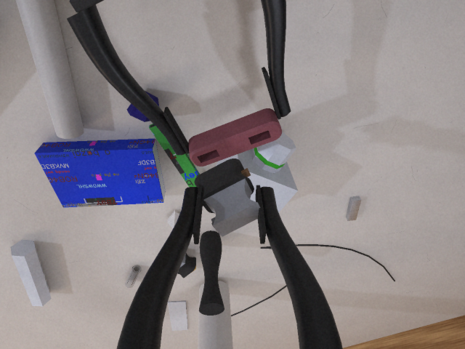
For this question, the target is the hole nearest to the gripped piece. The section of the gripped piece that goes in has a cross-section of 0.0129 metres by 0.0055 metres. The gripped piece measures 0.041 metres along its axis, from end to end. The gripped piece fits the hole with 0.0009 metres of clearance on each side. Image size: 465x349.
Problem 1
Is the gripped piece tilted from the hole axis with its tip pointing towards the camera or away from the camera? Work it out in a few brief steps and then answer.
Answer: If it were straight, the gripped piece would be seen about 49° from end-on
It's seen about 47° from end-on
Its back end leans 49 - 47 = 2° towards the camera, so its tip points away from the camera
Answer: away
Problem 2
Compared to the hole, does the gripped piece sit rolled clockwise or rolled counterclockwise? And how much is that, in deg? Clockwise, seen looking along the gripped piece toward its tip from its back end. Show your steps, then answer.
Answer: Across its tip, its midline runs from (209, 172) to (223, 164)
Matched to the hole, that would run from (209, 172) to (223, 164)
So it's rolled about 0°
Answer: 0 degrees
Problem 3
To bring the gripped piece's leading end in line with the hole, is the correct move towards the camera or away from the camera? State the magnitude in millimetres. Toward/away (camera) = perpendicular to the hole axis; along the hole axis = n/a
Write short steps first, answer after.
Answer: Tip at (216, 168), hole at (208, 156)
Gap along the axis ≈ 21.9 mm
Pushed straight in, it lands at (212, 144)
Its miss has a component of 11.2 px towards the camera
Scale that way ≈ 1.03 px/mm
Offset = 11.2 / 1.03 = 10.9 mm
Answer: away, 10.9 mm
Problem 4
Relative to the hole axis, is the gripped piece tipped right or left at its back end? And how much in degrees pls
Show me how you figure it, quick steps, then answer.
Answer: Tip at (216, 168)
30 mm back along its center line: (232, 204)
If it were straight, that would be at (223, 208)
The difference has a component of 9.6 px right
At about 1.79 px/mm, that's 9.6 / 1.79 = 5.4 mm
Its back end leans asin(5.4 / 30) = 10° that way, so its tip points left
Answer: right, 10 degrees
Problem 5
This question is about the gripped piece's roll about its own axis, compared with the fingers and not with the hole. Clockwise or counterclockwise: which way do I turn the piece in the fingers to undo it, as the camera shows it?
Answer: clockwise
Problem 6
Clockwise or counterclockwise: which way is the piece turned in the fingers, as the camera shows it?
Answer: counterclockwise
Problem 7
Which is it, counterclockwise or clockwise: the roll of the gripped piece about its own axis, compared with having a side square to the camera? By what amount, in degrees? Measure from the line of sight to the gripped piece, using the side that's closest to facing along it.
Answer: counterclockwise, 6 degrees
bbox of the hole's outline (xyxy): [196, 149, 219, 163]
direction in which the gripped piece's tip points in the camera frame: [-0.33, -0.68, 0.65]
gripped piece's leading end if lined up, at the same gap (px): (212, 180)
